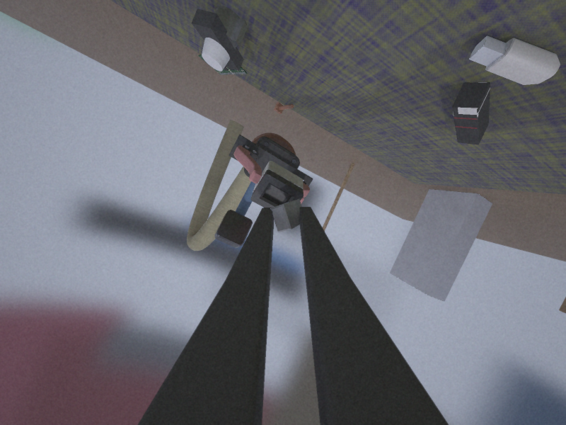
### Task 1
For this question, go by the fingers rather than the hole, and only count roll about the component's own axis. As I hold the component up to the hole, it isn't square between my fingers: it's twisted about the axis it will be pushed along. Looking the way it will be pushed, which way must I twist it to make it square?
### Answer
Clockwise
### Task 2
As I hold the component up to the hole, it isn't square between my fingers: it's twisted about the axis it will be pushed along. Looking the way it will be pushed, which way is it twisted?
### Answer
Counterclockwise
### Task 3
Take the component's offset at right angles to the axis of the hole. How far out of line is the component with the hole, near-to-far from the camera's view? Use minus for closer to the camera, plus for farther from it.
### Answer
+5 mm
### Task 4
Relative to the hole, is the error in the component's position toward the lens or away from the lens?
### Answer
Away from the lens
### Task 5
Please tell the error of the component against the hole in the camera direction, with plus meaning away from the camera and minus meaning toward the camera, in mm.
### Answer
+5 mm
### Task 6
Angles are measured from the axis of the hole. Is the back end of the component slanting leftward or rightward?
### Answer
It slants leftward.
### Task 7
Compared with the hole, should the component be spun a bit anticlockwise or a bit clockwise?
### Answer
anticlockwise
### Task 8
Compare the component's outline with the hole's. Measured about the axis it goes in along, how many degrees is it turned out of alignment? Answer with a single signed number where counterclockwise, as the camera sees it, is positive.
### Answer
-33 degrees
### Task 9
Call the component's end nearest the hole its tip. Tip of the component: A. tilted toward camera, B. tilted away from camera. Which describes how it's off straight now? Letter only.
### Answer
B
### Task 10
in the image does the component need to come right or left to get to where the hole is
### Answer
left
